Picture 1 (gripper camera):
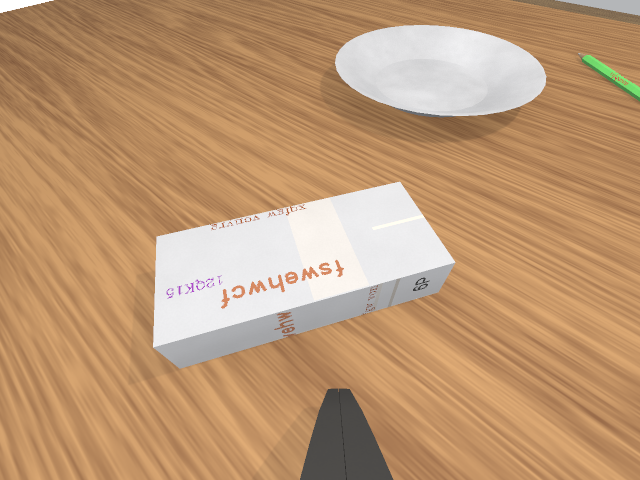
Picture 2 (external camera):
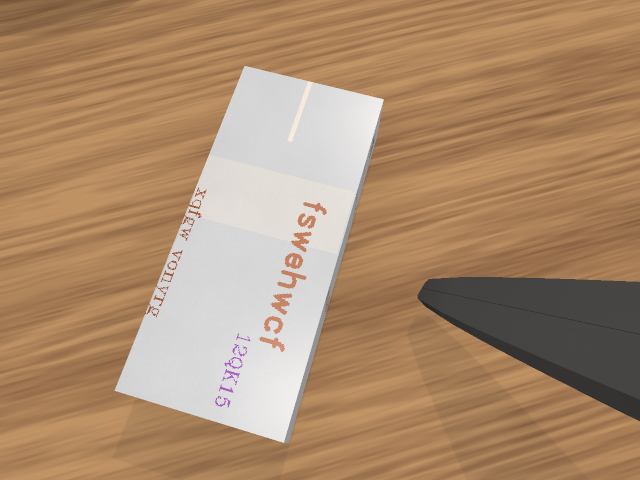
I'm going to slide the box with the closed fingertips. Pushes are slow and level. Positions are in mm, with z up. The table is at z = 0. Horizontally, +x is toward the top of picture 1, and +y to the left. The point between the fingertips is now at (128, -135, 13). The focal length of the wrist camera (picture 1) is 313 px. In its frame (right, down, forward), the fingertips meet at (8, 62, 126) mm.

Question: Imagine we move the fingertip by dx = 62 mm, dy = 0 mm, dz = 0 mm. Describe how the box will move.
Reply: It slides, and turns counterclockwise by about 20° (seen from above).

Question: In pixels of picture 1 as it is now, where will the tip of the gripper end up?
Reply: (334, 264)

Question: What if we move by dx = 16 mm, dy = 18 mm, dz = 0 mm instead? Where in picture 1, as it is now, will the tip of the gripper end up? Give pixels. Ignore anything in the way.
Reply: (296, 354)

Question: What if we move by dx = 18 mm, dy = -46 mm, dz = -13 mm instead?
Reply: (435, 358)
